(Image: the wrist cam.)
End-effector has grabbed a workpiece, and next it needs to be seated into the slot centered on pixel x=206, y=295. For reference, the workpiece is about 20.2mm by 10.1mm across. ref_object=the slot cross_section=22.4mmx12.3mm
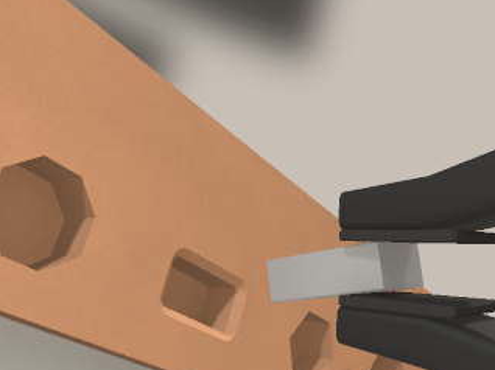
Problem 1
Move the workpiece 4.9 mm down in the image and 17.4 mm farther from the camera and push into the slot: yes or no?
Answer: No. That move goes the wrong way. Swing the workpiece's tail end 9° down in the image and 4° closer to the camera, pivoting on its leading end. Twist it 23° clockwise, as seen from its tail end. Shift the workpiece 4.9 mm down in the image and 17.4 mm closer to the camera. Then guide it straight in.

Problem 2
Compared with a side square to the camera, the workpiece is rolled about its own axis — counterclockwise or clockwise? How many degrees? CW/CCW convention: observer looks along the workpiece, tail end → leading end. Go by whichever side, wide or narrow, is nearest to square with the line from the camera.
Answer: Clockwise, 3°

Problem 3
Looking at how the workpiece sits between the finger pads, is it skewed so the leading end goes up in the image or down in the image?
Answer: Down
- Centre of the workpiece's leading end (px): [293, 280]
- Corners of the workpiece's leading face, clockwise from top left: [266, 260], [313, 260], [318, 298], [271, 303]
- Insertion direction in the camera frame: [-0.69, 0.03, 0.72]
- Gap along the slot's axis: 12.5 mm
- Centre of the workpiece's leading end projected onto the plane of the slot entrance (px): [256, 279]
